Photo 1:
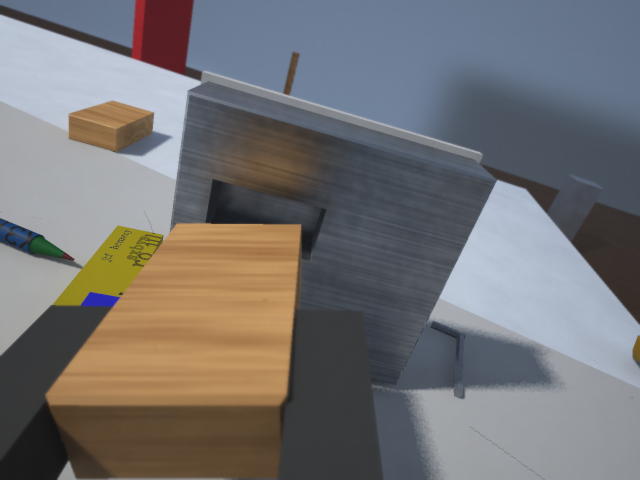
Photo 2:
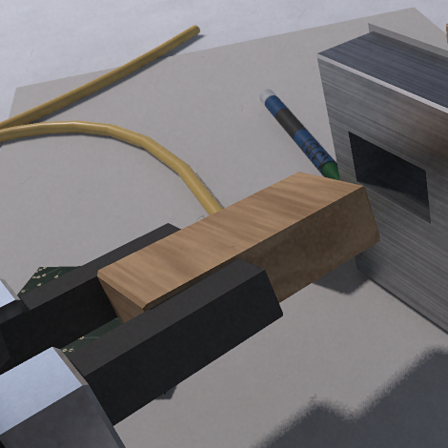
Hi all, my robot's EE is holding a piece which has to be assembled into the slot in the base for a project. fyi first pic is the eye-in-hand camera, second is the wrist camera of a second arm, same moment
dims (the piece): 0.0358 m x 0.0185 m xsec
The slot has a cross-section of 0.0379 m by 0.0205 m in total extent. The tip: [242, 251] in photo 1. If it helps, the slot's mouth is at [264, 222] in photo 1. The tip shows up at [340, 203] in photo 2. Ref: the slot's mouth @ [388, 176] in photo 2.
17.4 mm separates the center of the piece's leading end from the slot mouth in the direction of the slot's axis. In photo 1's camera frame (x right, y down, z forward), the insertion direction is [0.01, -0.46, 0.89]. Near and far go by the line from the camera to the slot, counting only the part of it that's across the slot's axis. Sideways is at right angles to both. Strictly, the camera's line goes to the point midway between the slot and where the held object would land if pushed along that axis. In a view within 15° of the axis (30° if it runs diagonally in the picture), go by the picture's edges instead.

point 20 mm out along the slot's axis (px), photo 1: [254, 250]
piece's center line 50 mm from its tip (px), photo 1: [200, 366]
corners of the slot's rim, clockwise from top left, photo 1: [212, 178], [326, 209], [310, 261], [203, 234]
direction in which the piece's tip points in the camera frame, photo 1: [-0.01, -0.44, 0.90]
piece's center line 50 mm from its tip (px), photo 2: [194, 283]
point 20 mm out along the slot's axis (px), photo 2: [339, 204]
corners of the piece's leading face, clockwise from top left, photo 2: [304, 173], [364, 187], [379, 235], [319, 217]
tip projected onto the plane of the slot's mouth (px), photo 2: [382, 179]
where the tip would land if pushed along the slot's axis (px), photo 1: [251, 226]
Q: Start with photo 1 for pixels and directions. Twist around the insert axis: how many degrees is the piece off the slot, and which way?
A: 15°, counterclockwise
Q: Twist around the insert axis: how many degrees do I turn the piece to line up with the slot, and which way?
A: 15°, clockwise
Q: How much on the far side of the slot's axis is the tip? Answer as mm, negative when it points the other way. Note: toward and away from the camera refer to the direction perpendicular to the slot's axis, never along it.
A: +3.2
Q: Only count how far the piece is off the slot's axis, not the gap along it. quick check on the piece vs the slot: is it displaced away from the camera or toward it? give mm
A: away from the camera, 3.2 mm
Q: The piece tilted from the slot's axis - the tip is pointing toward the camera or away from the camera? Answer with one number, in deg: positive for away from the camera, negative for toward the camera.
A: +2
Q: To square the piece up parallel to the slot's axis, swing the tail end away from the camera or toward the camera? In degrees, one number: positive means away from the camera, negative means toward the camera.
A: +2
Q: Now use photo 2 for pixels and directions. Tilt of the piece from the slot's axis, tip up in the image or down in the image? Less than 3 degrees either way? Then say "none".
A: none
